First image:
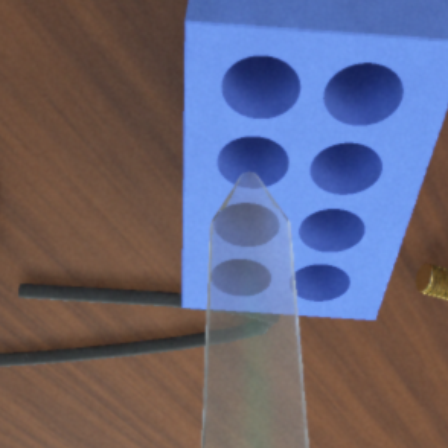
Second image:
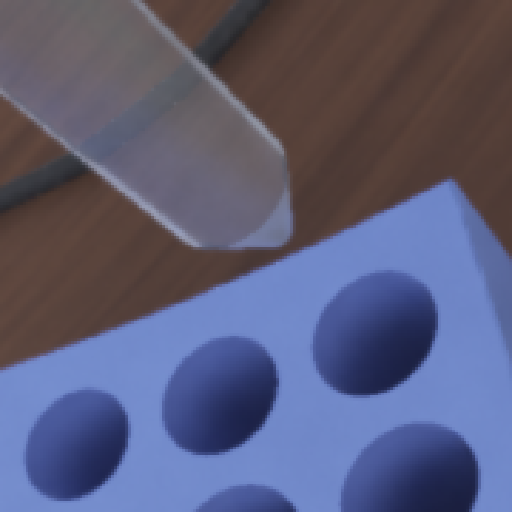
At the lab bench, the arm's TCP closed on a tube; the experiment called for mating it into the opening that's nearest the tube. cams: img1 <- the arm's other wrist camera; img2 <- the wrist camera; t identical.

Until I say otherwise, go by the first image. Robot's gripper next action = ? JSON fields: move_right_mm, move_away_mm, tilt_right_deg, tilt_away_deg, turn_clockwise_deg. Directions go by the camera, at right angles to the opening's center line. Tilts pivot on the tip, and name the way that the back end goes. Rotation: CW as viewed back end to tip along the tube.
{"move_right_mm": 2.1, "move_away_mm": 0.1, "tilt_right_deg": -2, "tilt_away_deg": 0, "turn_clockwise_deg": 0}
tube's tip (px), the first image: (249, 178)
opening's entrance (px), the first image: (260, 88)
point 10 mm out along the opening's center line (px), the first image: (260, 116)
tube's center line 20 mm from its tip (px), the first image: (250, 260)
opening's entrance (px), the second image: (373, 332)
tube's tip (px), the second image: (277, 232)
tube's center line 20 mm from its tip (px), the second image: (194, 158)
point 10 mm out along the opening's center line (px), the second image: (345, 306)
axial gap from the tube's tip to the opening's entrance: 29.0 mm
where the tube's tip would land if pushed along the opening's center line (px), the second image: (370, 319)
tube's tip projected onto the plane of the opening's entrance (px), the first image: (251, 88)
